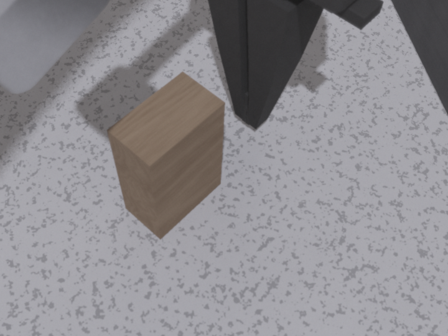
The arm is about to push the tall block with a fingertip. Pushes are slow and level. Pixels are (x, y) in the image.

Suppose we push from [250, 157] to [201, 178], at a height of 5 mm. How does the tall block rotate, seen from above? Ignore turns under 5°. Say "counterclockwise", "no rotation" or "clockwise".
no rotation
